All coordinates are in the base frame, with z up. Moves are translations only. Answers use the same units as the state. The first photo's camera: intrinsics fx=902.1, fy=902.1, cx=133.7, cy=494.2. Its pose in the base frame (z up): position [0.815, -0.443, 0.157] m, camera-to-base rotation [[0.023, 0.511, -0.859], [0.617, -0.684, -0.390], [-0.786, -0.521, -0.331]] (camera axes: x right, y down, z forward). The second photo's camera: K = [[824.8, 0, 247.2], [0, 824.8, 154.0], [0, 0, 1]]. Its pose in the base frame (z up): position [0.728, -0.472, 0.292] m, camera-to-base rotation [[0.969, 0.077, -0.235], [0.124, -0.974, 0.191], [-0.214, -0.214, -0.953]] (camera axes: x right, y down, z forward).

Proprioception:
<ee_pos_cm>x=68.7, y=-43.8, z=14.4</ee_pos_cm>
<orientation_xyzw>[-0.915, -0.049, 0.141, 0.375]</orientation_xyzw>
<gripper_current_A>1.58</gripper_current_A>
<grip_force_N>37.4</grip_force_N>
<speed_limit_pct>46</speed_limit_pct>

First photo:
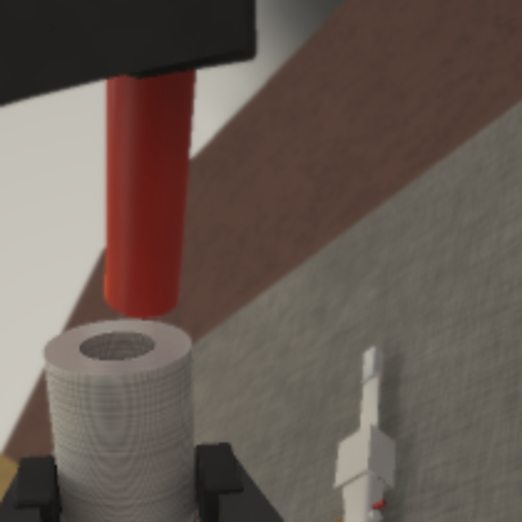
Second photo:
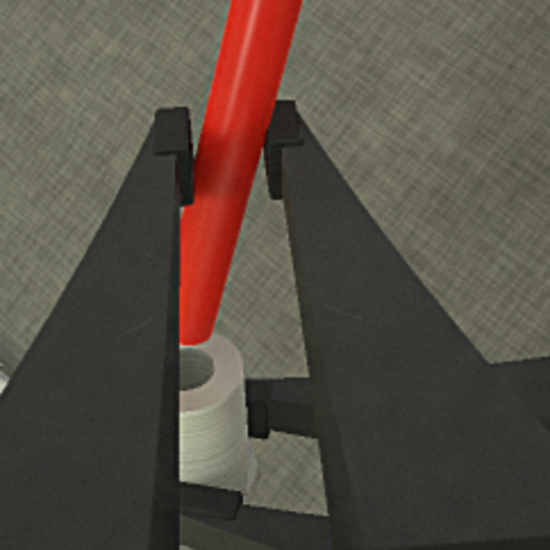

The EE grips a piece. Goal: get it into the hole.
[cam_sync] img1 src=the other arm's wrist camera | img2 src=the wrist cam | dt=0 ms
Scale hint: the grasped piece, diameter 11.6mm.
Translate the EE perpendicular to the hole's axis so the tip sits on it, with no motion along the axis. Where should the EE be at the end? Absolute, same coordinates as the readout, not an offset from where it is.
x=68.8, y=-44.1, z=14.7
